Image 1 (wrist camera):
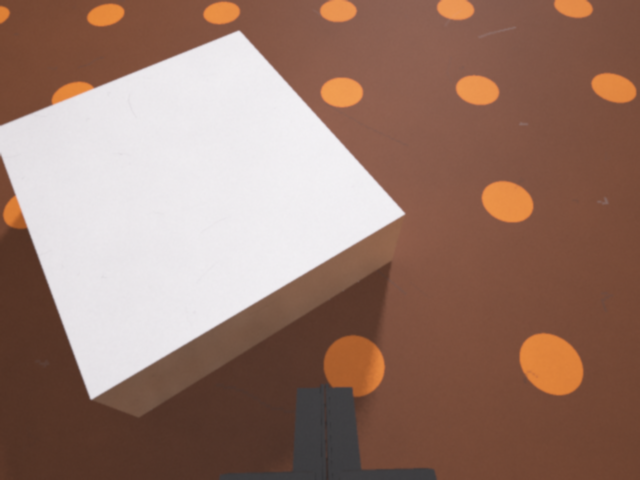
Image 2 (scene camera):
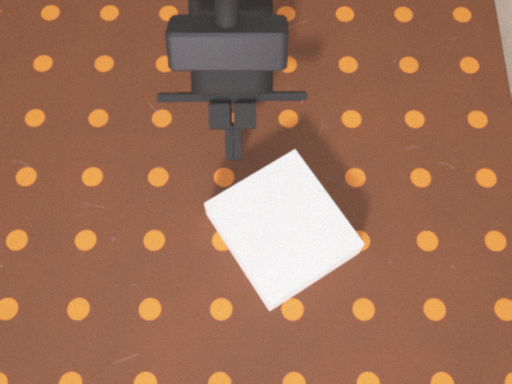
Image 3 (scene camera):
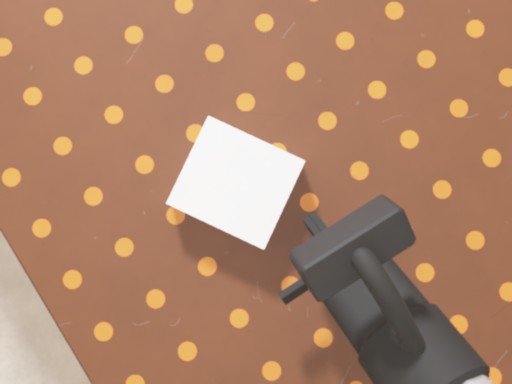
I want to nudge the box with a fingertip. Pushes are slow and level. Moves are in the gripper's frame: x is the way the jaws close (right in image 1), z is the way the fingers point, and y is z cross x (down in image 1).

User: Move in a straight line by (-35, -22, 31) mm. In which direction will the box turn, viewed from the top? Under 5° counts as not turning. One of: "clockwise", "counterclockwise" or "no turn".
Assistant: clockwise
